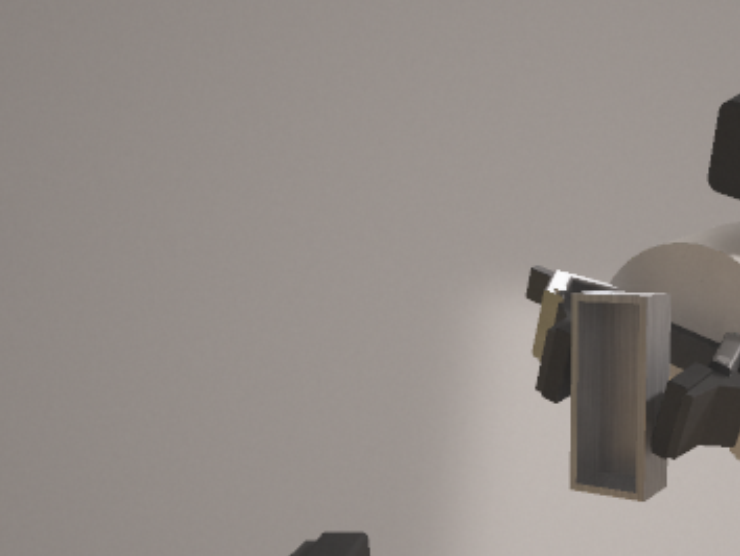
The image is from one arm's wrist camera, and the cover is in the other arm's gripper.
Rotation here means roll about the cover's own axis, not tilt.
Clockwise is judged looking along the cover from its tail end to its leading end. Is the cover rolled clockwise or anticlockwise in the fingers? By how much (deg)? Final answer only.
clockwise, 19°
